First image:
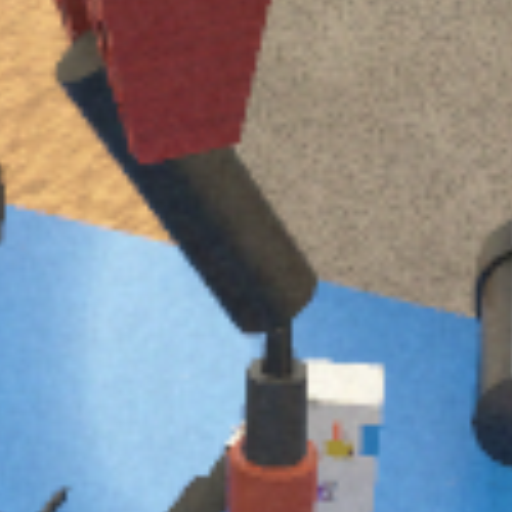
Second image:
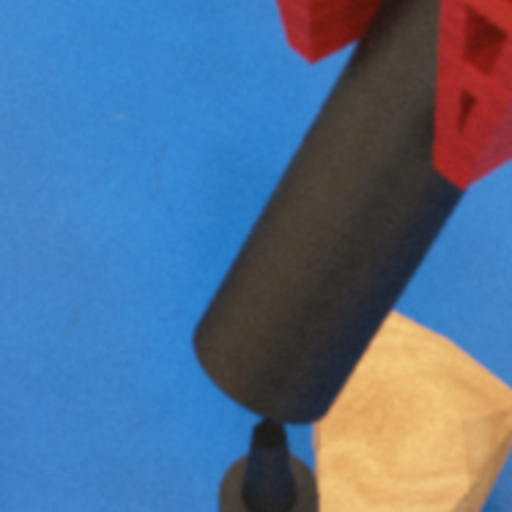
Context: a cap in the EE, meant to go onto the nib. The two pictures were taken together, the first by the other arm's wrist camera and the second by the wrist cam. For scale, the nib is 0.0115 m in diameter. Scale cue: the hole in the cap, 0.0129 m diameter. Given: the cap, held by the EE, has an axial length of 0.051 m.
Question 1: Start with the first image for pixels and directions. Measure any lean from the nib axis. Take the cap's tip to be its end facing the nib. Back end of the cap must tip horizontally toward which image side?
Right
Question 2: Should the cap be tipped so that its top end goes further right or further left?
right
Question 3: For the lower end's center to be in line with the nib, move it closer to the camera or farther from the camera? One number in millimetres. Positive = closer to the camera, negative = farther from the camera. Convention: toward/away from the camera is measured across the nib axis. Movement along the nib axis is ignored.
-4.6
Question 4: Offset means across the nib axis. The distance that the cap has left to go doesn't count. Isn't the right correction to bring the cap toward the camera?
No
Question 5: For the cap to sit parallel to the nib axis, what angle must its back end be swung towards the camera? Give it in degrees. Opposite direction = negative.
-10
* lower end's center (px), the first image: (276, 301)
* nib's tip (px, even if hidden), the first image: (280, 311)
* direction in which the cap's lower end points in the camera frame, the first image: [0.54, 0.60, 0.59]
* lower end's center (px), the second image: (261, 369)
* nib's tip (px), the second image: (269, 434)
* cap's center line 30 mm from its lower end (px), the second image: (408, 122)
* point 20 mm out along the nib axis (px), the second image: (269, 306)
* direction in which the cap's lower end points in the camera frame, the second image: [-0.45, 0.84, 0.31]
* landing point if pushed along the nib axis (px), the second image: (261, 393)
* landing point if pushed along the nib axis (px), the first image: (275, 324)
